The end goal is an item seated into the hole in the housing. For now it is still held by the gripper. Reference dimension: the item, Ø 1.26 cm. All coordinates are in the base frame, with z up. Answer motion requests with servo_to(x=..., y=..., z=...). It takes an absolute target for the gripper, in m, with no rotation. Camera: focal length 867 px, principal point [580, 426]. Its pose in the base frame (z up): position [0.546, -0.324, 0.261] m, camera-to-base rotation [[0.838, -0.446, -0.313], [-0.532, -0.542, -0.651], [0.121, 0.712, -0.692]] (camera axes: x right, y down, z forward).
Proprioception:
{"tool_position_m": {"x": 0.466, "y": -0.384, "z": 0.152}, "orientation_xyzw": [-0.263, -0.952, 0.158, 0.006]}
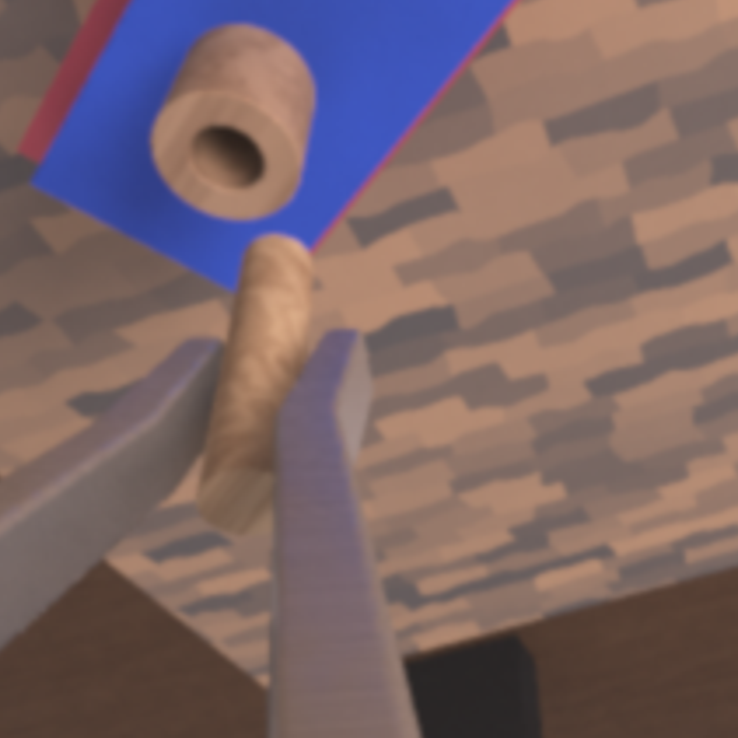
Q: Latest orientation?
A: [-0.263, -0.952, 0.158, 0.006]

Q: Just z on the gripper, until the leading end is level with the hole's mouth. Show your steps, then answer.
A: Now at {"x": 0.466, "y": -0.384, "z": 0.152}
Move by {"x": 0.000, "y": 0.000, "z": -0.013}
x: 0.466 + 0.000 = 0.466
y: -0.384 + 0.000 = -0.384
z: 0.152 - 0.013 = 0.139
So: servo_to(x=0.466, y=-0.384, z=0.139)
